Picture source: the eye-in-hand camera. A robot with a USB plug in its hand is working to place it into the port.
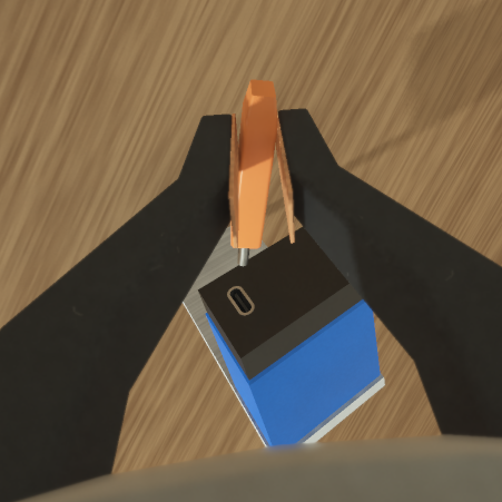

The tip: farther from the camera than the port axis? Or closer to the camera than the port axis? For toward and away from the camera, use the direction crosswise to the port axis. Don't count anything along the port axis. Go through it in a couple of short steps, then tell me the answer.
Tip at [242, 254], port at [240, 300]
Gap along the axis ≈ 13.4 mm
Pushed straight in, it lands at [253, 290]
Its miss has a component of 4.5 px farther from the camera
Scale that way ≈ 3.11 px/mm
Offset = 4.5 / 3.11 = 1.4 mm
Final answer: farther

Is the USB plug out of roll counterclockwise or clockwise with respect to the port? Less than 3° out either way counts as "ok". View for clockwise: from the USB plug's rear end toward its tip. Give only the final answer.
clockwise

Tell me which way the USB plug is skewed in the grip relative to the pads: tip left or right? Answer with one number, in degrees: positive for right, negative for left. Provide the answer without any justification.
-10

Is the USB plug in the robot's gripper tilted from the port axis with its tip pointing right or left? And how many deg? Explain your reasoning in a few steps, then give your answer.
Tip at [242, 254]
30 mm back along its center line: [255, 148]
If it were straight, that would be at [211, 157]
The difference has a component of 44.6 px right
At about 4.7 px/mm, that's 44.6 / 4.7 = 9.5 mm
Its rear end leans asin(9.5 / 30) = 18° that way, so its tip points left
Final answer: left, 18°

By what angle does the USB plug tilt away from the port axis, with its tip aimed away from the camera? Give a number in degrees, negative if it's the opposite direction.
0

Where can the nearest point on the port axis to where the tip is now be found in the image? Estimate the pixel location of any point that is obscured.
[228, 264]

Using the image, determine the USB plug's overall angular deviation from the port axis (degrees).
18°
